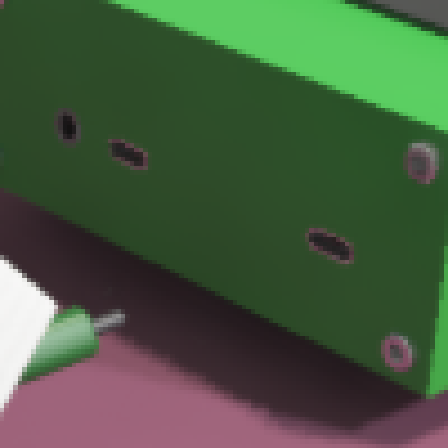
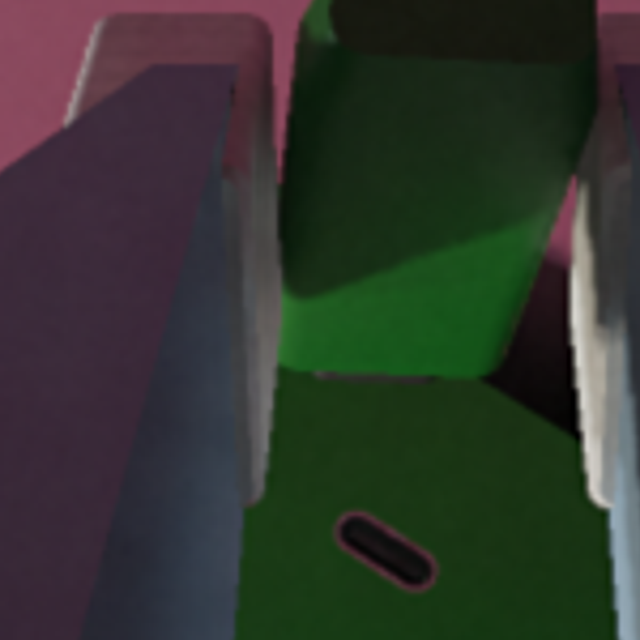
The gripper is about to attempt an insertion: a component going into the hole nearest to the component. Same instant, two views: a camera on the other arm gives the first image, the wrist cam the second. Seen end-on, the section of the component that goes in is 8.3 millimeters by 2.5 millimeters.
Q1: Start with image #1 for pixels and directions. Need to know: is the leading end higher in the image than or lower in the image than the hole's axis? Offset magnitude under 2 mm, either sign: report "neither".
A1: neither
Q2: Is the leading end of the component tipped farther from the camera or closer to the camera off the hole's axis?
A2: closer
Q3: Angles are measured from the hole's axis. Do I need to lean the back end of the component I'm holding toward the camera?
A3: Yes.
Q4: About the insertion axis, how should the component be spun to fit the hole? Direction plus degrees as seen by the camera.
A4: CW 34°
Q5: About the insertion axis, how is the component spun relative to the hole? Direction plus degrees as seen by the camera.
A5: CCW 34°
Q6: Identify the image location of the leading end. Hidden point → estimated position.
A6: (110, 322)
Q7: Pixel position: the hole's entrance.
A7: (330, 245)
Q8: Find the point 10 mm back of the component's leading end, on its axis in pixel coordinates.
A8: (50, 344)
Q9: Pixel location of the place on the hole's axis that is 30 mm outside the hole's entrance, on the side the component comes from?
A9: (187, 295)
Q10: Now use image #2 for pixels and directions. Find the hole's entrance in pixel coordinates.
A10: (385, 551)
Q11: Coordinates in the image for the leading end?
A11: (374, 364)
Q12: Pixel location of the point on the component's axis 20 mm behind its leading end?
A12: (407, 233)
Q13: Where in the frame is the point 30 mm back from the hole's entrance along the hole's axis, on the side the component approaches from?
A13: (378, 436)
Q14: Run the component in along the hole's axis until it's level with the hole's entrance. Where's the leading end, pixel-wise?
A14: (386, 551)
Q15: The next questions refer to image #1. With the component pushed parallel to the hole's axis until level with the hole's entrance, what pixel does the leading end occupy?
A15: (330, 245)
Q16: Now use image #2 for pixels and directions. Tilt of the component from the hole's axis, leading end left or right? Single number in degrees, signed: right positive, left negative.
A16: -6
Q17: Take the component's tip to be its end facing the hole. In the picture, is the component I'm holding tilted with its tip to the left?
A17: Yes
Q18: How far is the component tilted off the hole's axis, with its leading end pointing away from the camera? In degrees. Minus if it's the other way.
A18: -1
